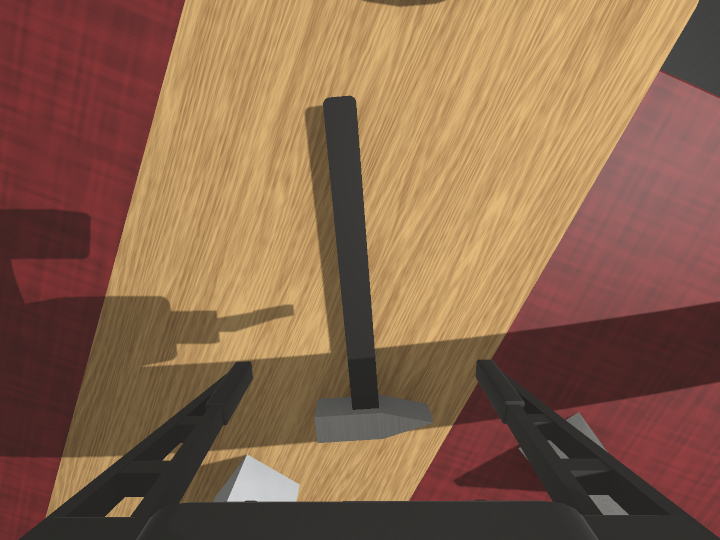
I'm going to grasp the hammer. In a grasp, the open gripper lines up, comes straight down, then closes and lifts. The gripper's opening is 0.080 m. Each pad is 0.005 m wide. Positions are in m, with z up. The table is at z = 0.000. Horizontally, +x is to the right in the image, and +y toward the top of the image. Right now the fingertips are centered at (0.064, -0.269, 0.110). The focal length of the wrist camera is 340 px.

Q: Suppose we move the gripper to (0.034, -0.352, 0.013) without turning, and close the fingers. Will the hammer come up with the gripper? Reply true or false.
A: false

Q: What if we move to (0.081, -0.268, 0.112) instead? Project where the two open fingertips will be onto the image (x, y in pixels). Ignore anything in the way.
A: (298, 371) and (525, 370)

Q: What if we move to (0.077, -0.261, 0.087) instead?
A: (298, 325) and (489, 323)
